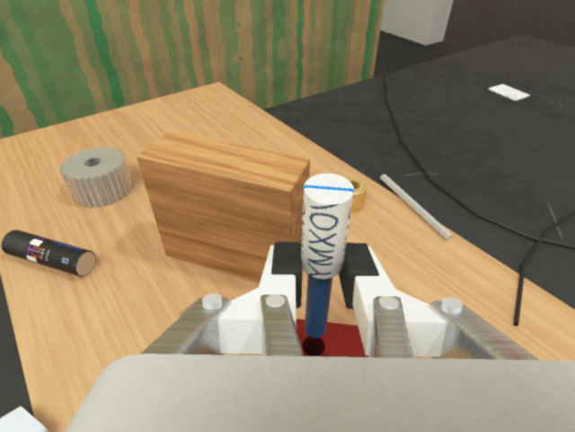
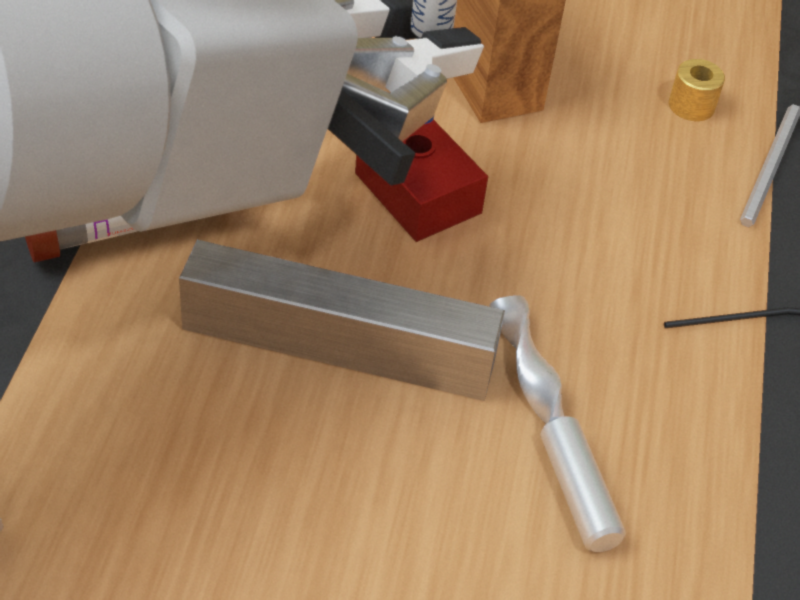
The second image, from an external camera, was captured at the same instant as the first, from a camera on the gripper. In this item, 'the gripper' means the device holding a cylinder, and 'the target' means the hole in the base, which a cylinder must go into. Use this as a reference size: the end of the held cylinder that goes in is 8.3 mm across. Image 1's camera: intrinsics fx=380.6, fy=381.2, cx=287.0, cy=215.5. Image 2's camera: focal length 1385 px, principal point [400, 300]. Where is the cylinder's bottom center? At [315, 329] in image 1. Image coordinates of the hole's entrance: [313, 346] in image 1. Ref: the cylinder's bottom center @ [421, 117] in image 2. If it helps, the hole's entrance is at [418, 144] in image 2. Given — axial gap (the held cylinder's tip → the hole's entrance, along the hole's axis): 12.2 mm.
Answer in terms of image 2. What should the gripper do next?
It's lined up and straight, so slide it straight in.
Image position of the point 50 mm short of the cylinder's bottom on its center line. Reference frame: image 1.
[324, 233]
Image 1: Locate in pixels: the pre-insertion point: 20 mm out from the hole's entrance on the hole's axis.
[316, 316]
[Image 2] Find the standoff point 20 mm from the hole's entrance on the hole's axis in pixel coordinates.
[423, 99]
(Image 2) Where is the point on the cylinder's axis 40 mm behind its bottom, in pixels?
[432, 20]
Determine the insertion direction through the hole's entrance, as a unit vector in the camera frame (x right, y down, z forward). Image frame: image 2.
[-0.08, 0.65, 0.75]
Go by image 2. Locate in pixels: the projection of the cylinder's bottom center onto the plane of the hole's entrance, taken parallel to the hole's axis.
[418, 144]
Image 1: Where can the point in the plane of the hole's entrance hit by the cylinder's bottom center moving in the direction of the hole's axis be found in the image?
[313, 346]
